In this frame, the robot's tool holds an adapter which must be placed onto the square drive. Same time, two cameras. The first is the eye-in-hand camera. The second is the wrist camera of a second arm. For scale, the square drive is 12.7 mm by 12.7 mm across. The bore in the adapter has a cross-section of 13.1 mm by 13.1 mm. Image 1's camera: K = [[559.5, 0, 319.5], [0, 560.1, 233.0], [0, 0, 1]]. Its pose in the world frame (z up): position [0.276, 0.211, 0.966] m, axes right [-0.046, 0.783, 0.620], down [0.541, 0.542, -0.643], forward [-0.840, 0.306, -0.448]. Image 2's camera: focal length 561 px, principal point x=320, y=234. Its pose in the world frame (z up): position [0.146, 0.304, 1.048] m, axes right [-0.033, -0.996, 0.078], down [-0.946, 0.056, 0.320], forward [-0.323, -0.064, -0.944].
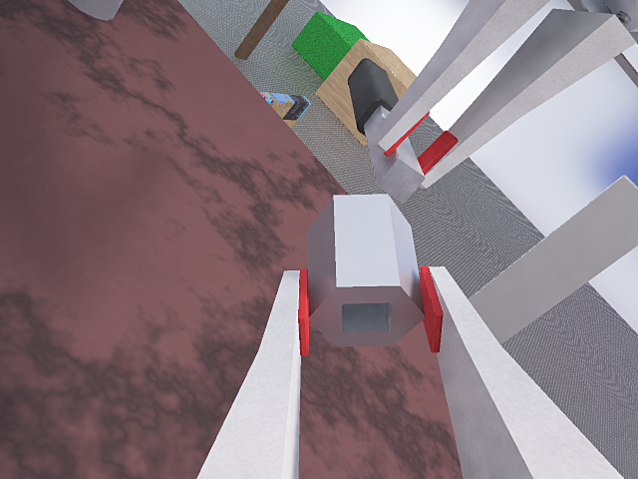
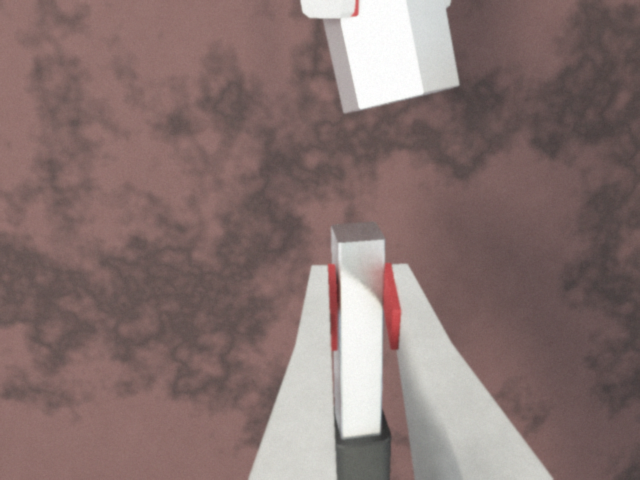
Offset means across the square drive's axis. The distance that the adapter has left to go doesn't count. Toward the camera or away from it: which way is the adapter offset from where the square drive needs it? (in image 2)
Away

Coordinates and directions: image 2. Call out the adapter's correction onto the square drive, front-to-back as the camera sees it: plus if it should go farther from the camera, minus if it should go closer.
-13.1 mm

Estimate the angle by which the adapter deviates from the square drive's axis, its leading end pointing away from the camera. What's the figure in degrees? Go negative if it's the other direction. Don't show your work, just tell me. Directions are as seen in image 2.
-11

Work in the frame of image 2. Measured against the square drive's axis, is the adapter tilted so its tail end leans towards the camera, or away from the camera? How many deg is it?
11° away

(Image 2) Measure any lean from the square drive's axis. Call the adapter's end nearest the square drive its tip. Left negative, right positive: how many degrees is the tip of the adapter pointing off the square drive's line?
13°

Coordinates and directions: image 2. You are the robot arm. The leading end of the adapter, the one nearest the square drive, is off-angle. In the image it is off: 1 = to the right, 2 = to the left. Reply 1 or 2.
1
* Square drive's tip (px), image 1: x=400, y=181
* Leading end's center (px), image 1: x=359, y=226
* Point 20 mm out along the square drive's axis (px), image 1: x=409, y=206
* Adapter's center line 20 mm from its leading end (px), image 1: x=363, y=277
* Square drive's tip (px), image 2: x=357, y=231
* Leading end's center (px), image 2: x=399, y=100
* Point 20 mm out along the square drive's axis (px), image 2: x=357, y=159
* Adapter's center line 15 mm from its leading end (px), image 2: x=388, y=42
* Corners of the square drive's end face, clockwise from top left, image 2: x=330, y=224, x=375, y=221, x=386, y=239, x=338, y=243
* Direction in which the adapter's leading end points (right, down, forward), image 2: [0.23, 0.96, 0.18]
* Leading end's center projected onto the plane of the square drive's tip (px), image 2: x=396, y=214
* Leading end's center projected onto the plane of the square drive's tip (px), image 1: x=353, y=183
